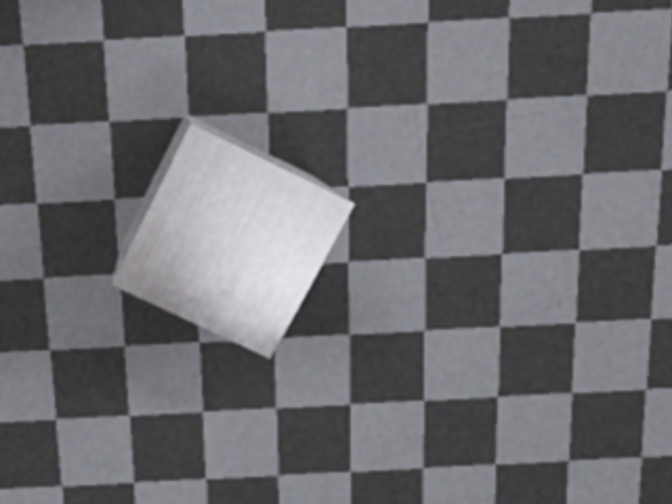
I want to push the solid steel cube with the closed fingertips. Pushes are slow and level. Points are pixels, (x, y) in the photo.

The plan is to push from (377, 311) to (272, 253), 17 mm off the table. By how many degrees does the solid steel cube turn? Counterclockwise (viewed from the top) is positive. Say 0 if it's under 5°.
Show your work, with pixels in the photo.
In the photo, it goes mostly left.
The center of mass is at (223, 224).
The push's line passes through the center of mass.
Pushing left, through the center of mass, slides it with almost no turn.
Answer: 0
